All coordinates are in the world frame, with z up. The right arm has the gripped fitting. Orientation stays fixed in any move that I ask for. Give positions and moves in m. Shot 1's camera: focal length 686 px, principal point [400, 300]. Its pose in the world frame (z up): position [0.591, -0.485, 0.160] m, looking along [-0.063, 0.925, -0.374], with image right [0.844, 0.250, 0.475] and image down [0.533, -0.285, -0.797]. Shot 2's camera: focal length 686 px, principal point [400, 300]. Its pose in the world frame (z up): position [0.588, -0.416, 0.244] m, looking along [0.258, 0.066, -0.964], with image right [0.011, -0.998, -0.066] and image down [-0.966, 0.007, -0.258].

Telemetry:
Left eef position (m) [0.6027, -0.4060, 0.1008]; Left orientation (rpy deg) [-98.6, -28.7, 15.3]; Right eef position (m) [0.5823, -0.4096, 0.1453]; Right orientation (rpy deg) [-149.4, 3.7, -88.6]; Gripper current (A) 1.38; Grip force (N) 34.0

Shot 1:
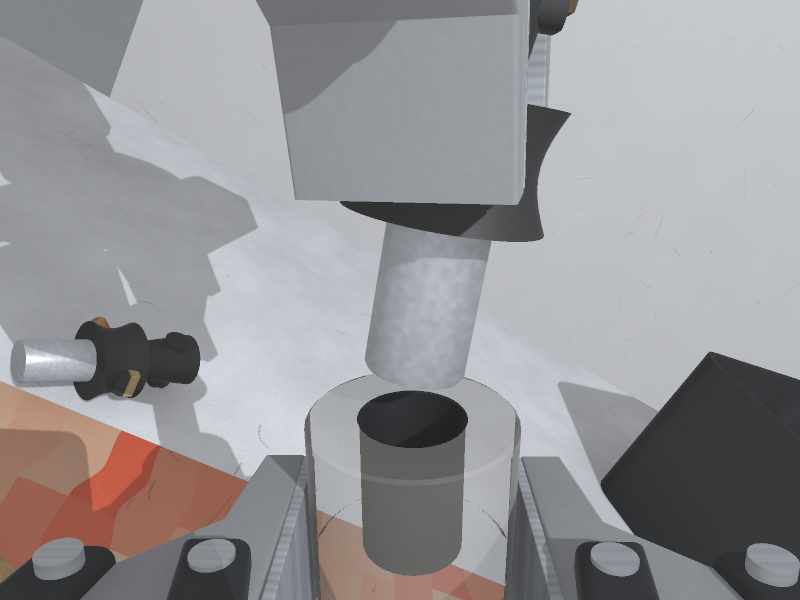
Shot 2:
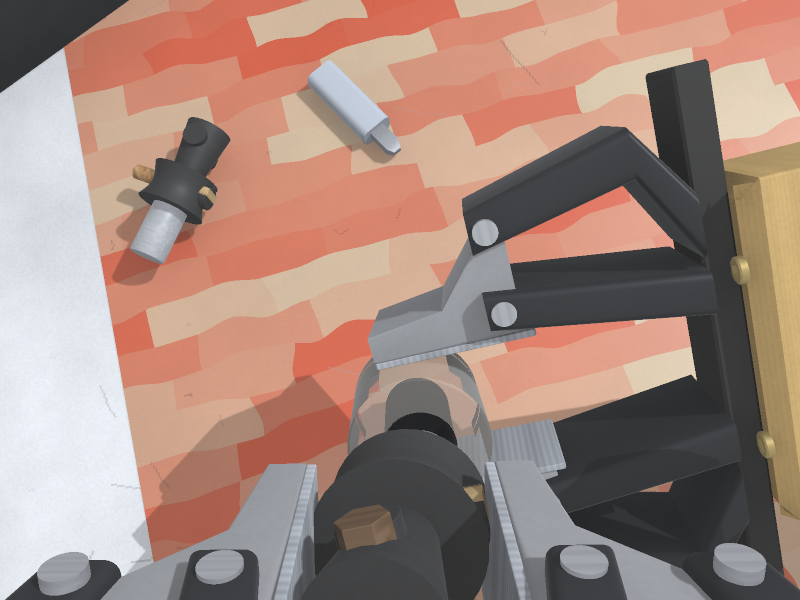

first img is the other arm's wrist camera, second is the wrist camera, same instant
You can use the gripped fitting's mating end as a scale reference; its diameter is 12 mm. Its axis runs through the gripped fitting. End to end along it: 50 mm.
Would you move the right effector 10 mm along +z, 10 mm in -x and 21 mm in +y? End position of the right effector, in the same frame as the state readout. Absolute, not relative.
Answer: [0.5723, -0.3886, 0.1553]
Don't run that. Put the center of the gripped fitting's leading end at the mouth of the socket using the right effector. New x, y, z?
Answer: [0.5853, -0.4092, 0.1395]
